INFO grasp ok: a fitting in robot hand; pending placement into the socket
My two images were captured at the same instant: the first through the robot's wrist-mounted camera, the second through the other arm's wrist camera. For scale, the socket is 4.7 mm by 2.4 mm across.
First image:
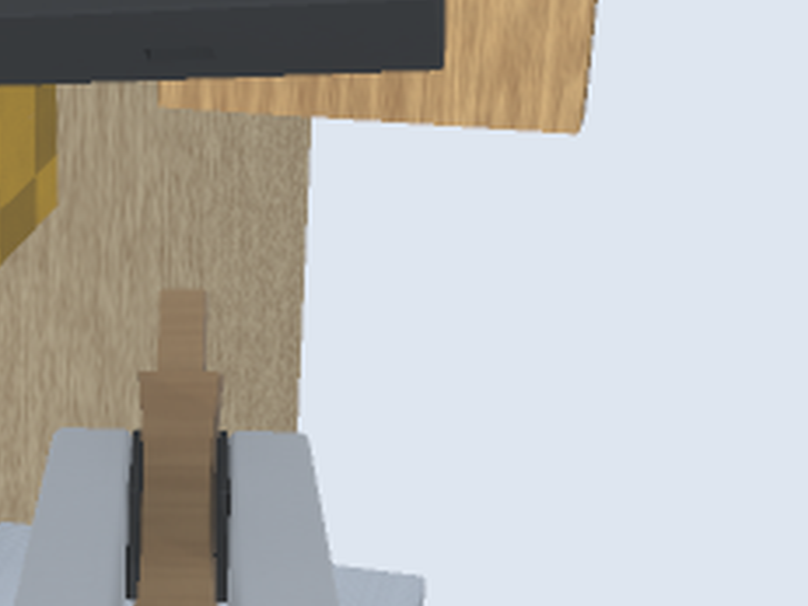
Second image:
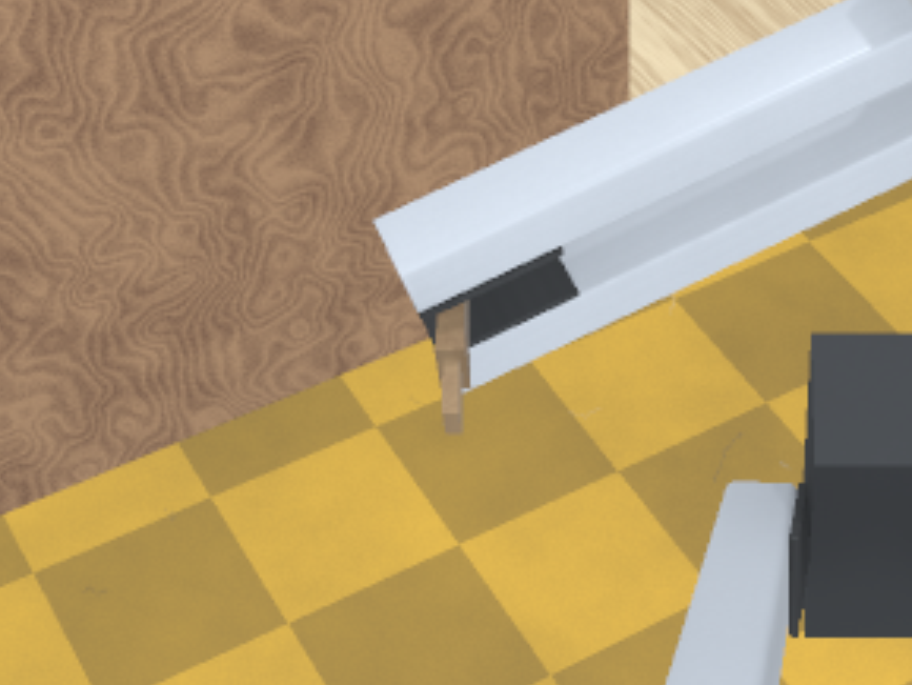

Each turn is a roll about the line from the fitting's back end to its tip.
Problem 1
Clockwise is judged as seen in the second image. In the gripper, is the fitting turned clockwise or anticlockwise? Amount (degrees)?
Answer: clockwise, 10.9°
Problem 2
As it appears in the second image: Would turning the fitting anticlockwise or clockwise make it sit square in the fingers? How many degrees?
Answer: anticlockwise, 10.9°
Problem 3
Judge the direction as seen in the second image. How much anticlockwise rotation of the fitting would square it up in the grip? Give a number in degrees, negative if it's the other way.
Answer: 10.9
